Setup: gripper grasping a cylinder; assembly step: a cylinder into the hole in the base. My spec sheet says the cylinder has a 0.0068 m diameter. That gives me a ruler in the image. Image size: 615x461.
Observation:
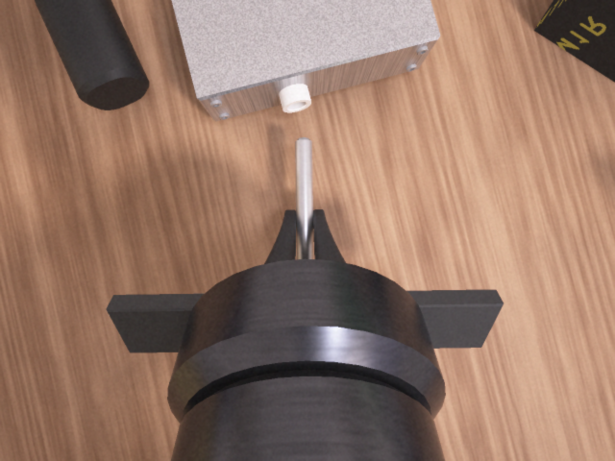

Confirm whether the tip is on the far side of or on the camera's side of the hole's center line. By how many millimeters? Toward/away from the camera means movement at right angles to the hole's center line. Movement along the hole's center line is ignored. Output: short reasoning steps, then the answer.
Tip at [303, 139], hole at [297, 106]
Gap along the axis ≈ 13.7 mm
Pushed straight in, it lands at [294, 106]
Its miss has a component of 0.9 px towards the camera
Scale that way ≈ 0.91 px/mm
Offset = 0.9 / 0.91 = 1.0 mm
Answer: Camera's side, 1.0 mm
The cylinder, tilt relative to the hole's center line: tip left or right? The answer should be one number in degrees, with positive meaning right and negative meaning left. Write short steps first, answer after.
Tip at [303, 139]
30 mm back along its center line: [304, 214]
If it were straight, that would be at [323, 212]
The difference has a component of 18.5 px left
At about 2.54 px/mm, that's 18.5 / 2.54 = 7.3 mm
Its tail end leans asin(7.3 / 30) = 14° that way, so its tip points right
Answer: 14
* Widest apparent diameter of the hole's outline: 19 px
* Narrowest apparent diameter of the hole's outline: 7 px
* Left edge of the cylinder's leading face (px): [297, 139]
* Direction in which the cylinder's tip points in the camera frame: [-0.01, -1.00, 0.03]
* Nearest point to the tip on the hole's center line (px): [306, 139]
